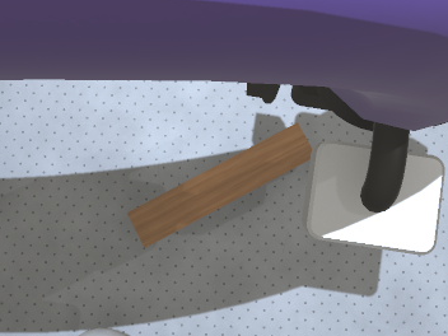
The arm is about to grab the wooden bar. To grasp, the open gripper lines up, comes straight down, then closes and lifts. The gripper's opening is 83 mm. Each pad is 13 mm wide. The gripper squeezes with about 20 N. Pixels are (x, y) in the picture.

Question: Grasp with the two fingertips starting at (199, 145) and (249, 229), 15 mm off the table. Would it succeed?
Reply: Yes.
